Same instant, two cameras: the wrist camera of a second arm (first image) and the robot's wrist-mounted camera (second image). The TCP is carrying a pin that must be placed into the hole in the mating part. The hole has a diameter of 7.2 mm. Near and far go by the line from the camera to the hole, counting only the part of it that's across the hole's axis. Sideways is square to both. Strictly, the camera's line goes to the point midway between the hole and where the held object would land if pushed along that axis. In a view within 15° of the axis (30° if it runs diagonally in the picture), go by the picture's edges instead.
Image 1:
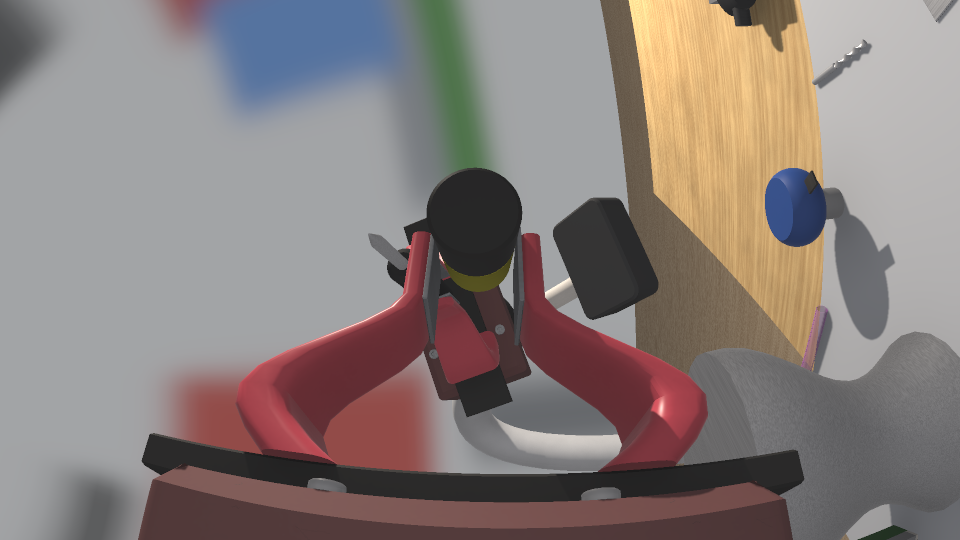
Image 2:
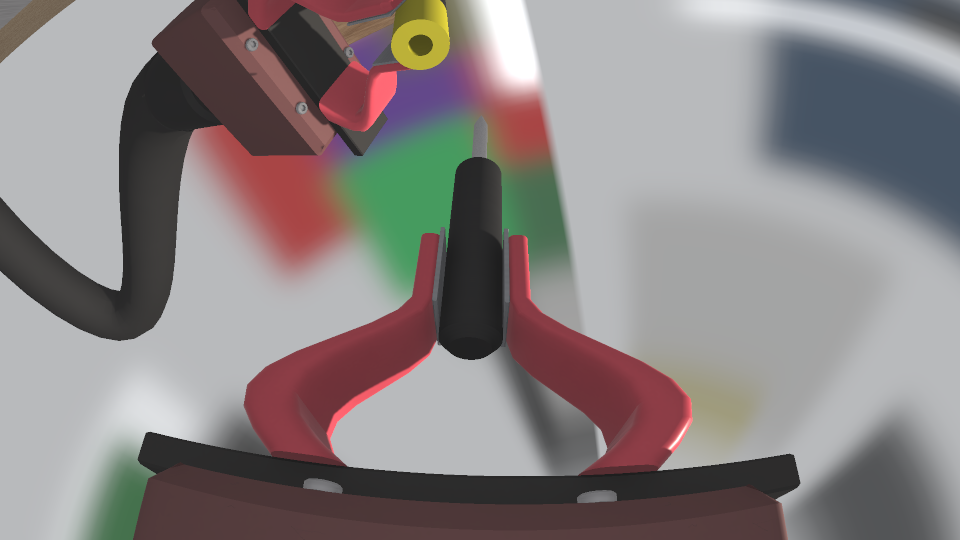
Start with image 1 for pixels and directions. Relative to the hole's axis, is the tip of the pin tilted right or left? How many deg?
left, 4.6 degrees
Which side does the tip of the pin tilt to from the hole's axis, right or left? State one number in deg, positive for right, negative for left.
-4.6
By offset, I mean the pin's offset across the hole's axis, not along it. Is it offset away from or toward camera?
Away
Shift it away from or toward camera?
Toward
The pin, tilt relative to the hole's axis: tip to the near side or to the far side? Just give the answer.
far side
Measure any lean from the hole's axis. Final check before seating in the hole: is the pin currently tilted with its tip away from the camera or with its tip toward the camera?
It is tilted with its tip 8.0° away from the camera.
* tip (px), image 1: (369, 234)
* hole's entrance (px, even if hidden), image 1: (478, 259)
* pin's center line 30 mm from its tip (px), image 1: (402, 264)
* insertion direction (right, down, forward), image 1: [-0.01, -0.19, -0.98]
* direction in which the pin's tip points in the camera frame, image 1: [-0.15, -0.26, -0.95]
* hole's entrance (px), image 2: (420, 45)
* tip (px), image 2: (481, 116)
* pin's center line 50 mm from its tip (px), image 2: (476, 222)
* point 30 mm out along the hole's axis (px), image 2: (419, 101)
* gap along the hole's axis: 2.5 mm
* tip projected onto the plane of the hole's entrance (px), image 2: (480, 111)
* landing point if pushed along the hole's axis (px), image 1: (366, 231)
